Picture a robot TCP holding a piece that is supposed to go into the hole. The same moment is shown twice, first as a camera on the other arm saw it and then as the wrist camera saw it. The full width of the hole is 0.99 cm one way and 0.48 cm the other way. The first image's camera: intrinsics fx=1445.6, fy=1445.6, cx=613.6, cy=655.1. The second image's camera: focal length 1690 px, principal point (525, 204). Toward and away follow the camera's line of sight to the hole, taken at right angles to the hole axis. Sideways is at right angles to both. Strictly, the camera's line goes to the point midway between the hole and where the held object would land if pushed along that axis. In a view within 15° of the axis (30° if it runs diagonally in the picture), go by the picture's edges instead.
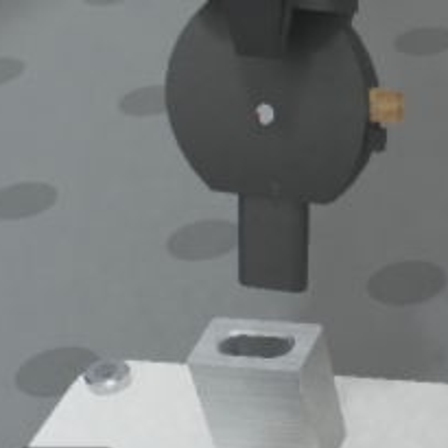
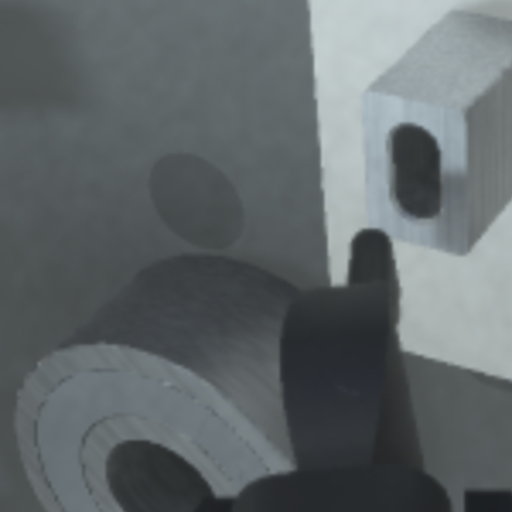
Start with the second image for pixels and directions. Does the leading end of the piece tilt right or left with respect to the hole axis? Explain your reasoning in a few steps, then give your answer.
Leading end at (376, 264)
20 mm back along its center line: (362, 428)
If it were straight, that would be at (255, 399)
The difference has a component of 97.7 px right
At about 12.84 px/mm, that's 97.7 / 12.84 = 7.6 mm
Its tail end leans asin(7.6 / 20) = 22° that way, so its leading end points left
Final answer: left

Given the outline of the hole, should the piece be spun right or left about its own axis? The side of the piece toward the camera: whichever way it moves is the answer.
right

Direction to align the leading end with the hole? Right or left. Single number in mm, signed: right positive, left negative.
-2.8

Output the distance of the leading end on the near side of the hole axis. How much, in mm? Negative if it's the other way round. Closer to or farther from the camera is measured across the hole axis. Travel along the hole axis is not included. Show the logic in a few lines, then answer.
The second image: leading end at (376, 264), hole at (415, 174)
The first image: leading end at (272, 287), hole at (255, 344)
Let g be the gap along the axis, d the offset away from the second image's camera, and s the offset to the right in the second image
s ≈ 2.8 mm
In the second image it looks 8.0 mm out along the axis: 0.66 g + 0.75 d - 0.01 s = 8.0
In the first image it looks 6.2 mm out along the axis: 0.84 g - 0.5 d + 0.23 s = 6.2
Solving: g = 8.5 mm, d = 3.2 mm
Final answer: -3.2
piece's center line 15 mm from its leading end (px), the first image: (274, 161)
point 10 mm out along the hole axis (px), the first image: (236, 276)
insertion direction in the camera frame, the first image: [0.05, 0.68, 0.73]
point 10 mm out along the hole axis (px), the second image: (361, 231)
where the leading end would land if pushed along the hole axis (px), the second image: (420, 215)
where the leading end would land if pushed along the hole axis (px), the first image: (287, 344)
